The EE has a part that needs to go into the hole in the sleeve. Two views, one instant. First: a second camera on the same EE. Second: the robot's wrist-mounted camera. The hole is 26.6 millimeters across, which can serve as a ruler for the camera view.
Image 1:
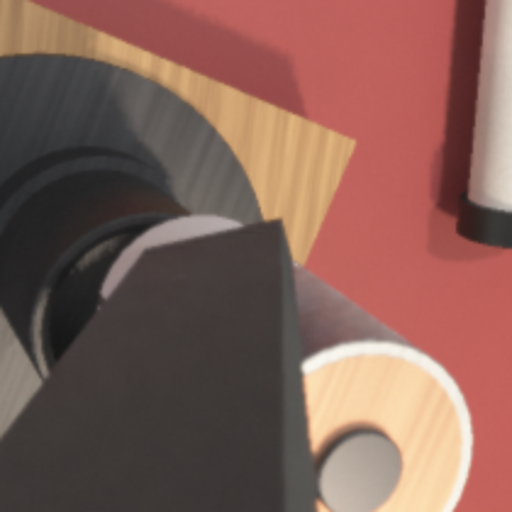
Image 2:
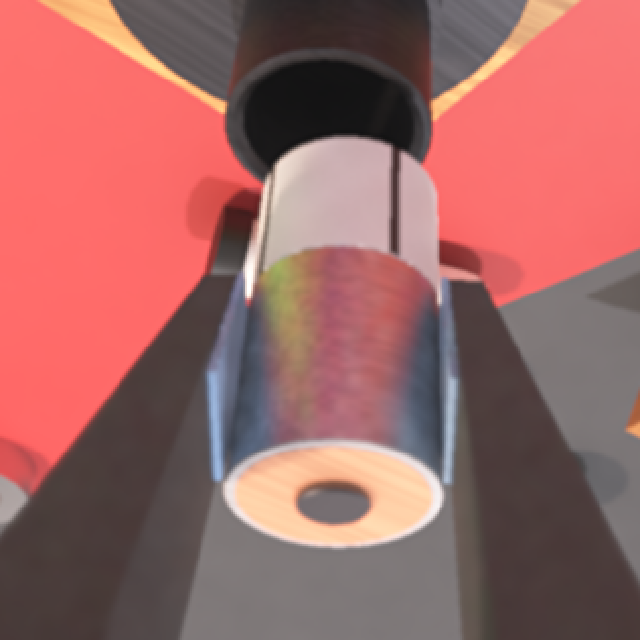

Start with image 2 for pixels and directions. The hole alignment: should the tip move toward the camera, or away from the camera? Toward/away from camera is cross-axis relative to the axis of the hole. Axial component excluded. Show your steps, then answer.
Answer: Image 2: tip at (350, 200), hole at (328, 134)
Image 1: tip at (194, 311), hole at (148, 326)
Let g be the gap along the axis, d the offset away from image 2's camera, and s the offset to the right in image 2
s ≈ 4.0 mm
In image 2 it looks 9.7 mm out along the axis: 0.67 g + 0.74 d - 0.01 s = 9.7
In image 1 it looks 5.7 mm across the axis (right is positive): 0.91 d + 0.42 s = 5.7
Solving: g = 9.7 mm, d = 4.4 mm
Answer: toward
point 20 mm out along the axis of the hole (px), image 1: (193, 377)
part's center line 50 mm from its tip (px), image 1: (355, 470)
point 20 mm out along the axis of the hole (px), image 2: (320, 229)
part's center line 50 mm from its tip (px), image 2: (334, 499)
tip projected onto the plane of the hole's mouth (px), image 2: (352, 157)
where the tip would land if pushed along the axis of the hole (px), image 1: (172, 290)
